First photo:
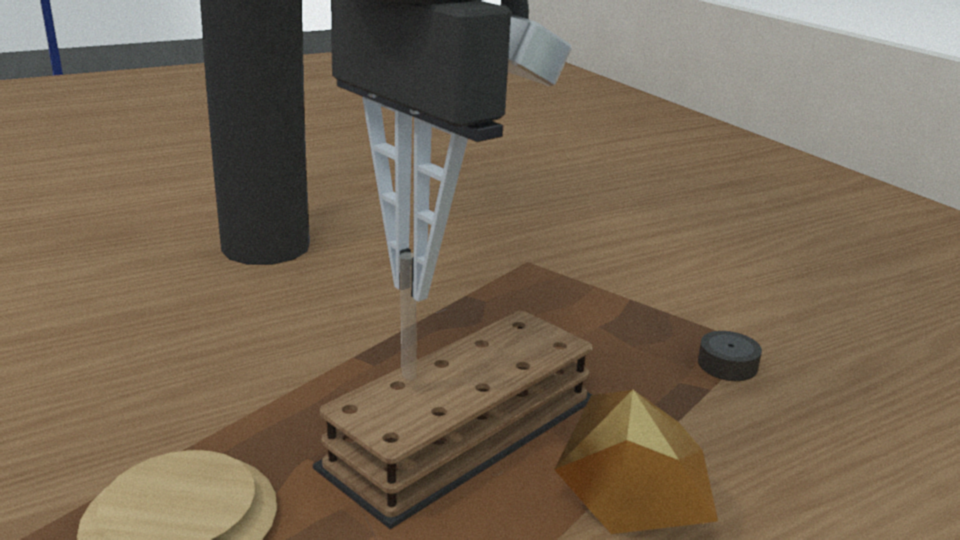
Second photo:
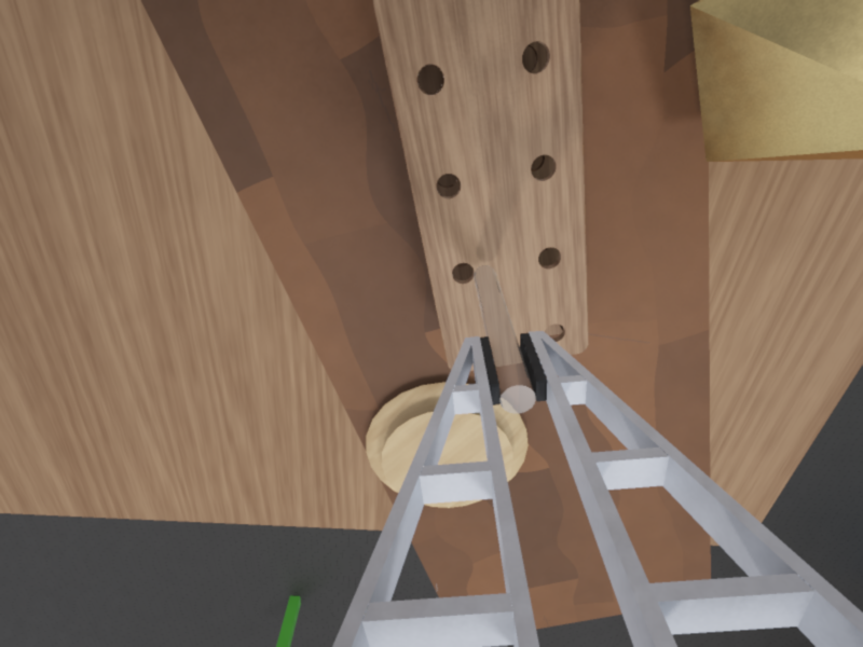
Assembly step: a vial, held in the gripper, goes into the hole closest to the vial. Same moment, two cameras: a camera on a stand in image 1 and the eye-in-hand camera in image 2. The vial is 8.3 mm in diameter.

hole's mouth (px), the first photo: [397, 385]
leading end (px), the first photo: [409, 379]
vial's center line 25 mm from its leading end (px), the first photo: [408, 340]
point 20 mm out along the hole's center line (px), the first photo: [397, 355]
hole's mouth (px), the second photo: [463, 273]
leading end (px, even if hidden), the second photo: [484, 272]
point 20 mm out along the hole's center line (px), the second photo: [466, 294]
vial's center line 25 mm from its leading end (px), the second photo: [491, 302]
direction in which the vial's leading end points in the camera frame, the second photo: [-0.02, -0.50, 0.86]
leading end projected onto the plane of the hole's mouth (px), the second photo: [482, 265]
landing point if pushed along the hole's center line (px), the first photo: [409, 390]
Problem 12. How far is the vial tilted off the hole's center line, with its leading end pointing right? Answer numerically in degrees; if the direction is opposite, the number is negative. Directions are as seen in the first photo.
1
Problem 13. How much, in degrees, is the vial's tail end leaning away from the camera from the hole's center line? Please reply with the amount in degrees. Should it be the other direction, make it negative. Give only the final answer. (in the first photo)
-1
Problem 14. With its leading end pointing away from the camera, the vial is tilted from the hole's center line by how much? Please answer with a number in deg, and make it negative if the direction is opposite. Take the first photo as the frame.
1
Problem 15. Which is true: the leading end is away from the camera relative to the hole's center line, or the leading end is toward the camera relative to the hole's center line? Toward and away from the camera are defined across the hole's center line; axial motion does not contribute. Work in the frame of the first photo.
toward
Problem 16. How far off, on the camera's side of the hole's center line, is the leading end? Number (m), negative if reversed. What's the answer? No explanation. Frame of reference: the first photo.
0.0046
